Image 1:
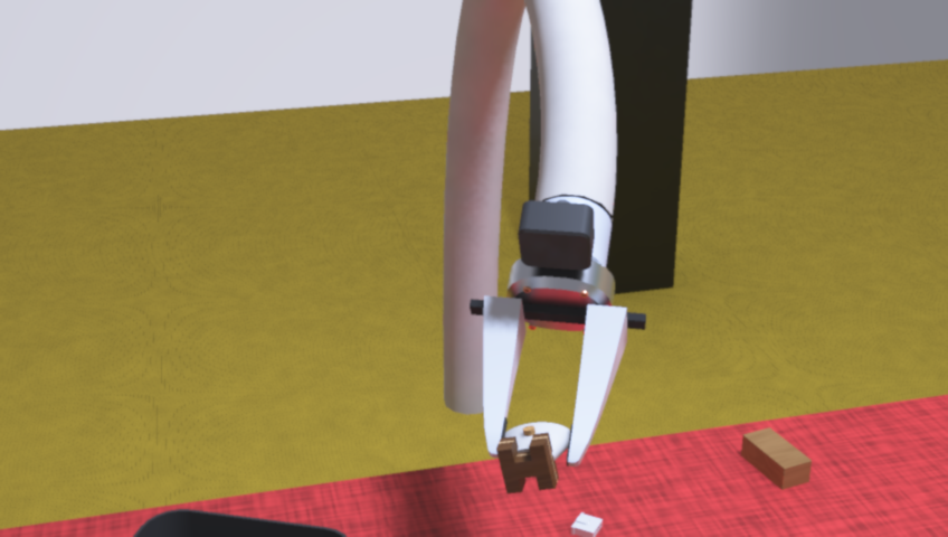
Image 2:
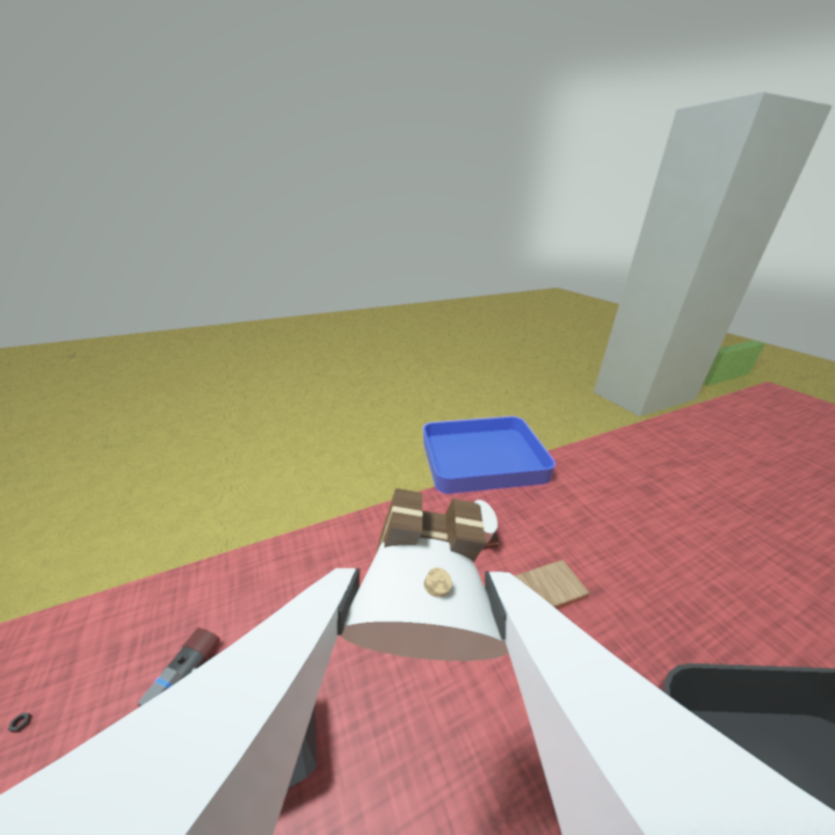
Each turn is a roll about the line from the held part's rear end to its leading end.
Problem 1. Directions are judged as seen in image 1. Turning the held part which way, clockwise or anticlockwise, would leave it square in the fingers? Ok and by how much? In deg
14° clockwise
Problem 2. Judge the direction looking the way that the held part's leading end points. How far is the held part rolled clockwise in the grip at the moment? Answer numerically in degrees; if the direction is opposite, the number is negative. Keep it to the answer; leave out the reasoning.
14
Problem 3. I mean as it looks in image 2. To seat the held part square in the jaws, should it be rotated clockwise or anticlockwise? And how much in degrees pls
14° anticlockwise
